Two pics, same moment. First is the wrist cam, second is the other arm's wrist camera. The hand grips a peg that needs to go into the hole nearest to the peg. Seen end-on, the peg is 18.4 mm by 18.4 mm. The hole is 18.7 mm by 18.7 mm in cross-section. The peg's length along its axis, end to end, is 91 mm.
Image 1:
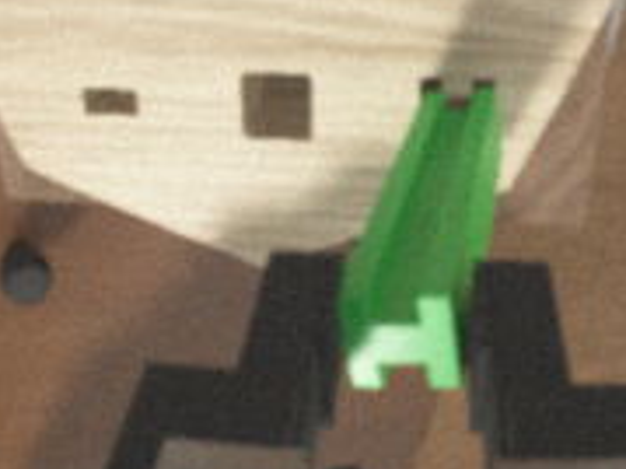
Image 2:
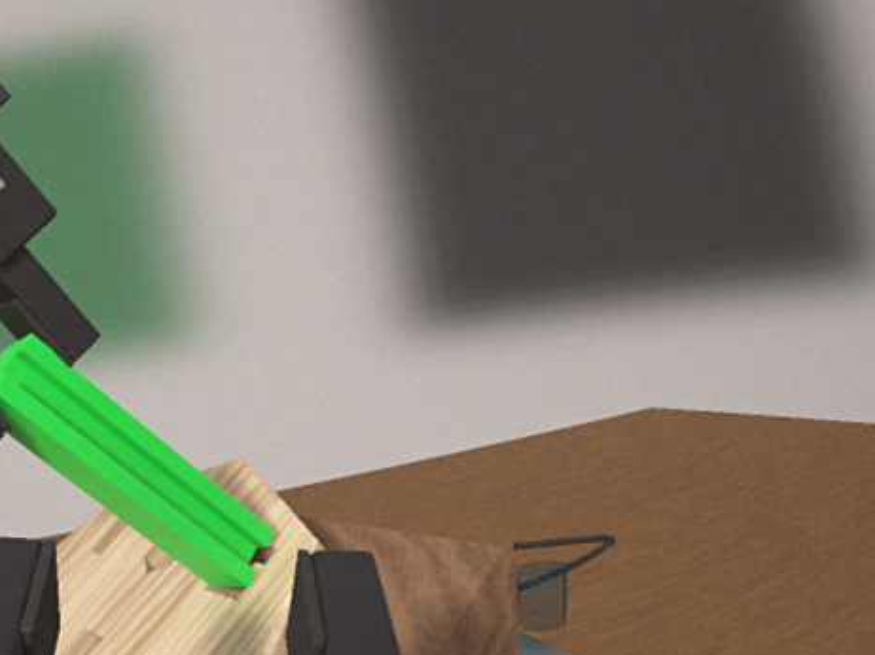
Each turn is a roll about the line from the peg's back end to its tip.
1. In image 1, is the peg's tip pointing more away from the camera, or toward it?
away
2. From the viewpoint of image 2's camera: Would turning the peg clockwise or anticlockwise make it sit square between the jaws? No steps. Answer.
clockwise
